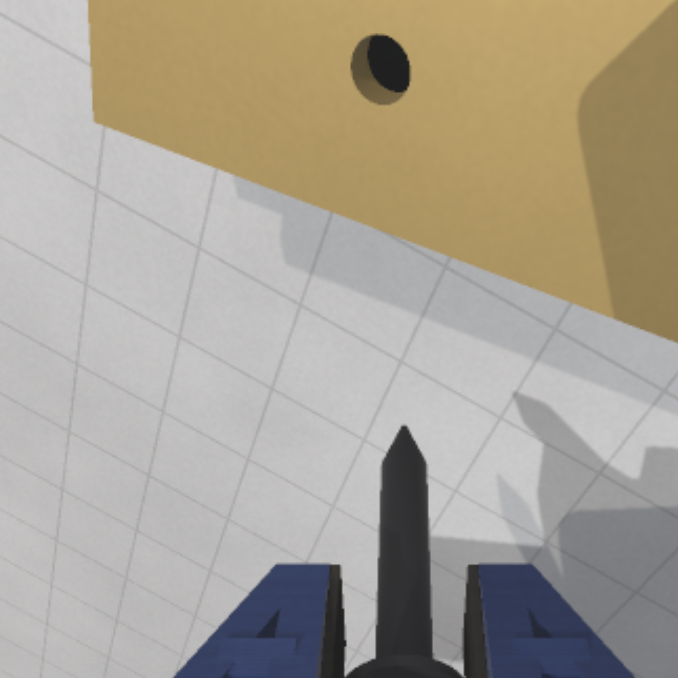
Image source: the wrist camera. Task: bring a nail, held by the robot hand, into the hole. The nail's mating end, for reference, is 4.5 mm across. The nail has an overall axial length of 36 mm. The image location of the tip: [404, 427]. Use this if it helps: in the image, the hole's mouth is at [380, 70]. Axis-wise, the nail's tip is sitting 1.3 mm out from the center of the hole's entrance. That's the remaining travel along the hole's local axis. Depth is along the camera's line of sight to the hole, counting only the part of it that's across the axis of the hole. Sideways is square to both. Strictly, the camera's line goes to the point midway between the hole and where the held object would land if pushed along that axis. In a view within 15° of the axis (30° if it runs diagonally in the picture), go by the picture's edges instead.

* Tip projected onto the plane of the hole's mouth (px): [408, 420]
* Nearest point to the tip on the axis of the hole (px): [374, 74]
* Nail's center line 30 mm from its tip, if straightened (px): [279, 632]
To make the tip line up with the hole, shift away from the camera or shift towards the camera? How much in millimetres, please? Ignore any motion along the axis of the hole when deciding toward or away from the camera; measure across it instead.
Towards, 25.1 mm
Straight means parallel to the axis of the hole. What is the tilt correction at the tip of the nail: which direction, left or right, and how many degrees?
Right, 15.7°
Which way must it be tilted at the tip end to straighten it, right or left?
right
